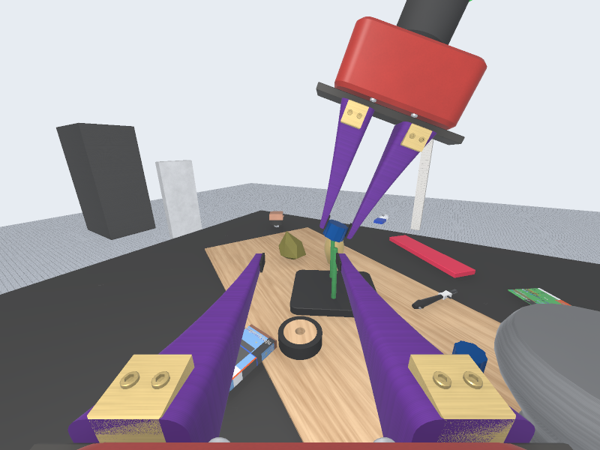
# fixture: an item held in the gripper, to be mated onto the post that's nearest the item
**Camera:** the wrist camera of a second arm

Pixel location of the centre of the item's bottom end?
(332,237)
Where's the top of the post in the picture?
(335,247)
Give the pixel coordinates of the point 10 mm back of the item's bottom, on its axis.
(336,228)
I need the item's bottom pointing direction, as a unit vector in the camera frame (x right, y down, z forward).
[-0.34, 0.89, 0.31]
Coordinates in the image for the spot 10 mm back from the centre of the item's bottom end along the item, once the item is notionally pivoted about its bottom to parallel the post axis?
(332,228)
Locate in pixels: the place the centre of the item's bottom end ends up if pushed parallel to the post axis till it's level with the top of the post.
(332,247)
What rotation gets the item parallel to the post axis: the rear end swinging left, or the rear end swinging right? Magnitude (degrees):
20.7° left
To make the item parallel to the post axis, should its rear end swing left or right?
left
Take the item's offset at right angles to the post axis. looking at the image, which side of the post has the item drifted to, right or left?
left
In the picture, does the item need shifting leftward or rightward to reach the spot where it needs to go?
It needs shifting rightward.
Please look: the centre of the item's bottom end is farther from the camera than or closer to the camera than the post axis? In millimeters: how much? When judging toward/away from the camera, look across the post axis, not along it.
Can't tell exactly from this view: somewhere between 5 mm closer and 7 mm farther. A closer look or another angle would help.
